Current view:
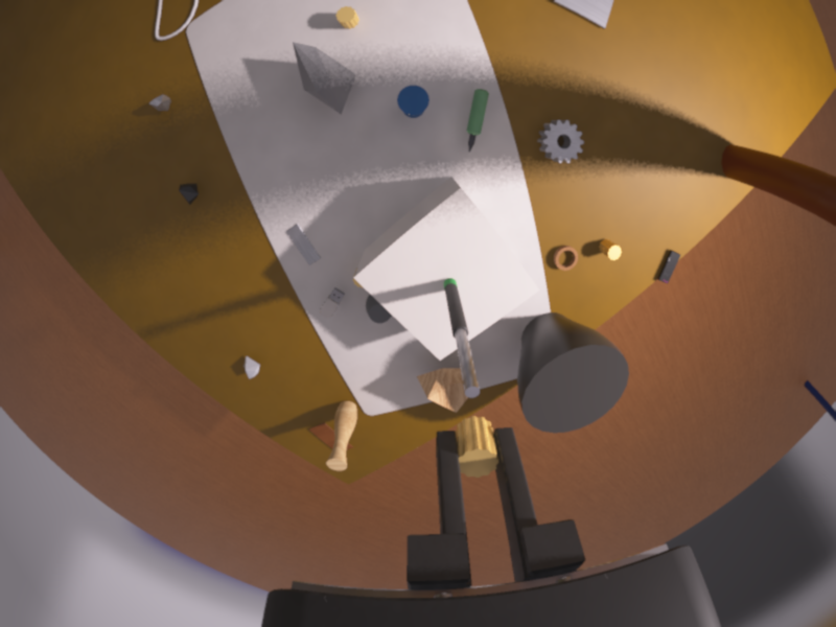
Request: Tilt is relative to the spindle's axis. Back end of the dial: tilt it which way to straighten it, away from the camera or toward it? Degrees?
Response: Away from the camera, 10°
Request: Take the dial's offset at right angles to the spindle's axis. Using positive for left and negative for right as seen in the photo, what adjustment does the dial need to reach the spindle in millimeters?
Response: -2.4 mm
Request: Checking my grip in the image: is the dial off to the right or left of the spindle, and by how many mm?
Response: Left, 2.4 mm
